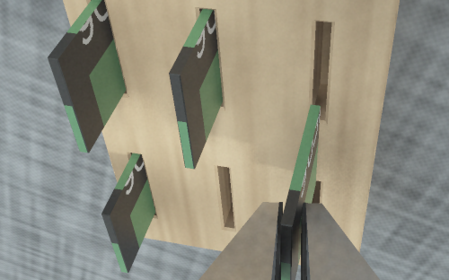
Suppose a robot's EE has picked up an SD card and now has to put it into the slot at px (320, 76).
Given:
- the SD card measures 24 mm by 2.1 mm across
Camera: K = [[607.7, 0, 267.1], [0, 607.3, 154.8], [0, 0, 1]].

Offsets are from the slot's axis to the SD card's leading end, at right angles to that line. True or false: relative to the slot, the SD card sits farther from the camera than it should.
True
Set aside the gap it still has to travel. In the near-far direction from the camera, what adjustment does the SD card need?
Move it nearer the camera.
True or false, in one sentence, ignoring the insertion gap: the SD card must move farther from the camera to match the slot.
False, it must not move farther from the camera.
